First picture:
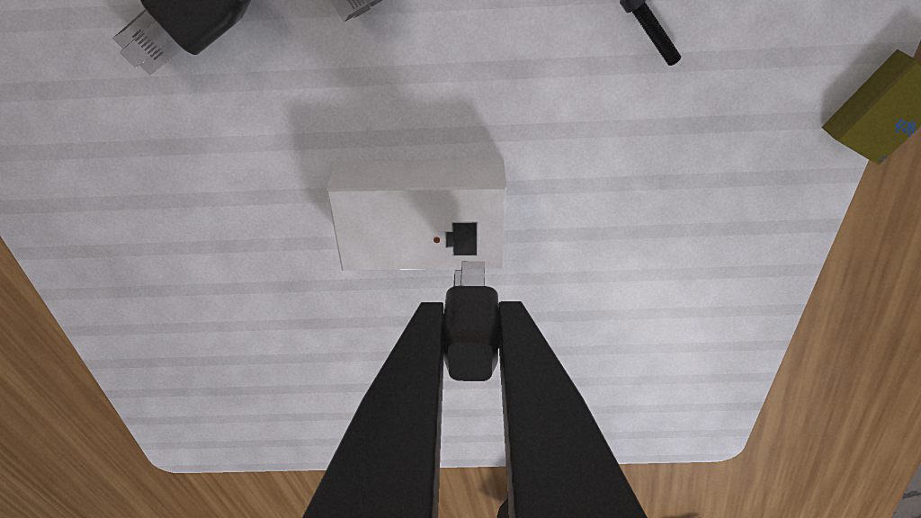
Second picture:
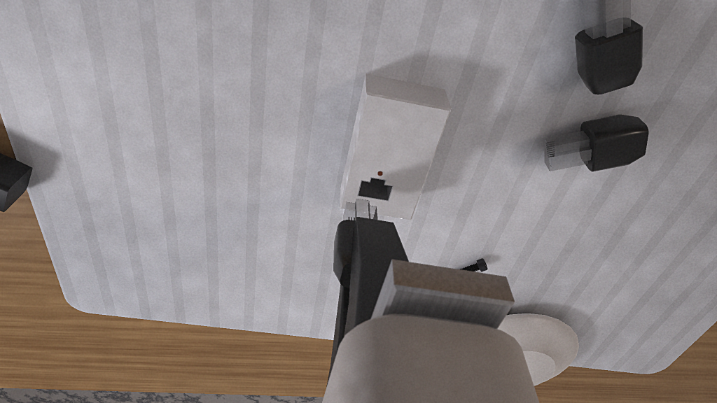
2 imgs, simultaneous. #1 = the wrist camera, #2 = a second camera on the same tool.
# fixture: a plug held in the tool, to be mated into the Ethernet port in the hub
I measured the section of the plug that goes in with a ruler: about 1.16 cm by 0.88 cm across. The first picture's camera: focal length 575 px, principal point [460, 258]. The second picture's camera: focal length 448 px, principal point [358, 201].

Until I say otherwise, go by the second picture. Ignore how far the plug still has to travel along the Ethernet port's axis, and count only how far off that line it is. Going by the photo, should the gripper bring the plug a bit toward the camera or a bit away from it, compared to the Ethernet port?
A bit toward the camera, 1 mm.

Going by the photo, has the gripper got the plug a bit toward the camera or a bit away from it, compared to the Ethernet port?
A bit away from the camera, 1 mm.

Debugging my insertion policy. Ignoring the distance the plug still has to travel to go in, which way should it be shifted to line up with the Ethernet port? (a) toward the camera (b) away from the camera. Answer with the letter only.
a

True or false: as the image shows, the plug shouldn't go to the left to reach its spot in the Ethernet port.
True
